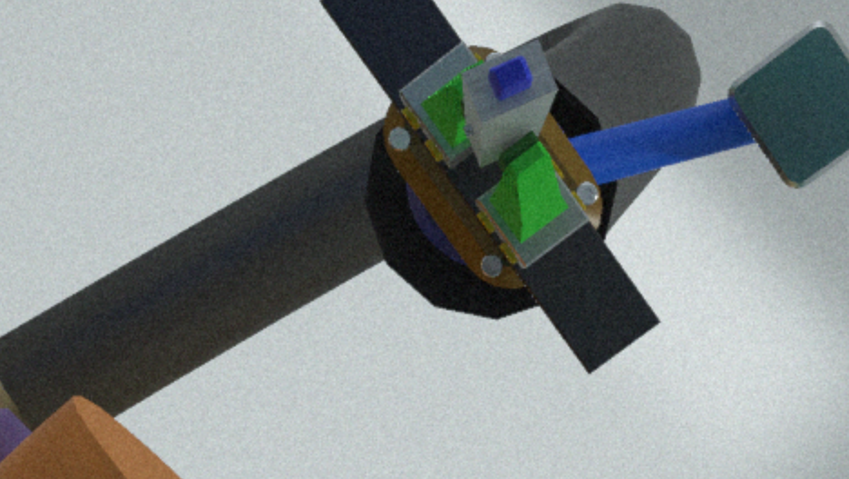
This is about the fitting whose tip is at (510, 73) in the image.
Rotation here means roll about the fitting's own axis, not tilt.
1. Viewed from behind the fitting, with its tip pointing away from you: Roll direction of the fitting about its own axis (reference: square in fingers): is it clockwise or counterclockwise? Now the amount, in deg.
14° counterclockwise
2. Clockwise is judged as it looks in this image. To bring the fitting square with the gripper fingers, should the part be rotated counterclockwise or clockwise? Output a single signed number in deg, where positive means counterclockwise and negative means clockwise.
14
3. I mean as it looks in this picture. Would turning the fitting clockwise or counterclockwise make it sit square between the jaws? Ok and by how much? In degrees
14° counterclockwise
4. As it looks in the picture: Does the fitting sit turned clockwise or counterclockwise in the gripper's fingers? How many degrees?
14° clockwise
